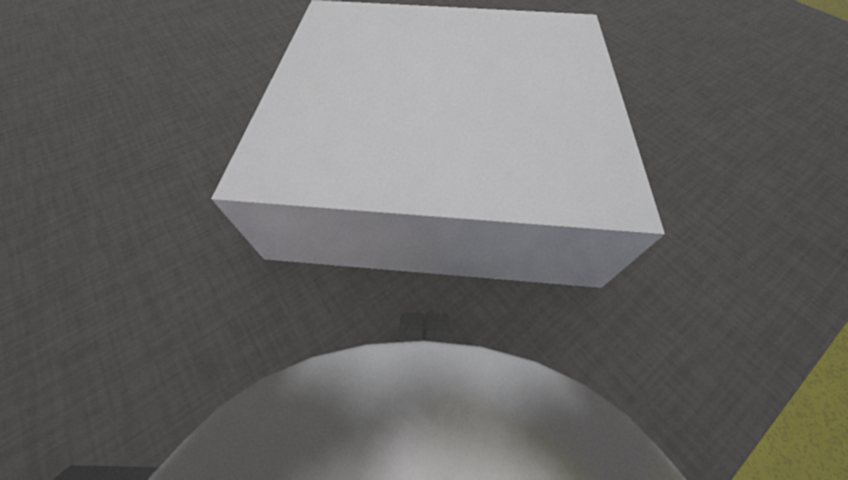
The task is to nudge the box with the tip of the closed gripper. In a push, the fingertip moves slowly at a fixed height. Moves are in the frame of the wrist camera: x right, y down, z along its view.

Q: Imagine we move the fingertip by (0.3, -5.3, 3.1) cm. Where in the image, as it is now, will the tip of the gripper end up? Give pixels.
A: (431, 199)

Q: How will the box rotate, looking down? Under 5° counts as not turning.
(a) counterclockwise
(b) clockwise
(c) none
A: c
